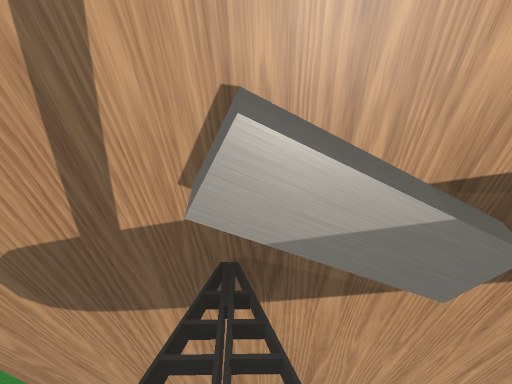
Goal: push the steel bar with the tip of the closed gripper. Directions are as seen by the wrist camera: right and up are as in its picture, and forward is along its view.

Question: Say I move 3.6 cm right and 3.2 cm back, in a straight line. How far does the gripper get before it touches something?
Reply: All the way
